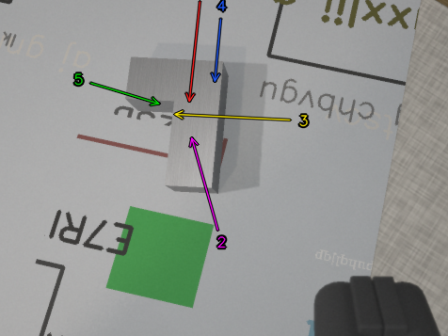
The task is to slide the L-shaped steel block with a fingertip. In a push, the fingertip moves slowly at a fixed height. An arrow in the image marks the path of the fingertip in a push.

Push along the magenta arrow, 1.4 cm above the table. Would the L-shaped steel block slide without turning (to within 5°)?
Yes
